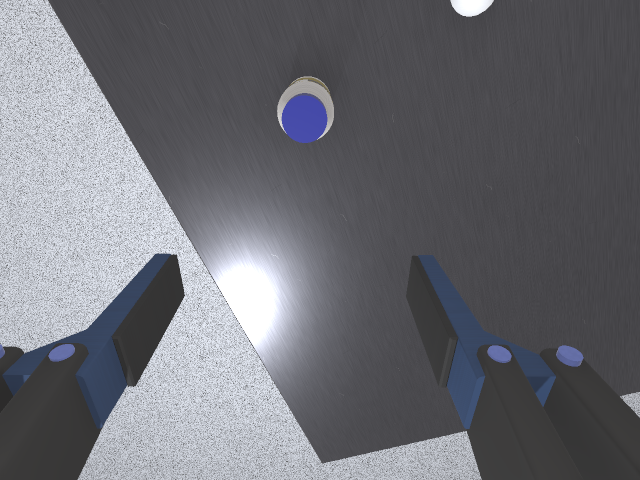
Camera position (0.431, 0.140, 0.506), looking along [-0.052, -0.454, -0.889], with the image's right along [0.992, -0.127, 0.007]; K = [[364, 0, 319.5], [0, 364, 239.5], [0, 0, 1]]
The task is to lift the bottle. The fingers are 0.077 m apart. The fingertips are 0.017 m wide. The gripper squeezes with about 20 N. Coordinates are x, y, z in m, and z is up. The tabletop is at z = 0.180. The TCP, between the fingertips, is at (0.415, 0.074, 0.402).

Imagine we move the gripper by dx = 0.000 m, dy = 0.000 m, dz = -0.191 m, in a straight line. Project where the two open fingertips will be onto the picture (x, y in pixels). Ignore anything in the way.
(260, 146) and (355, 147)

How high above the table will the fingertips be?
0.030 m

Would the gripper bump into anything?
No.
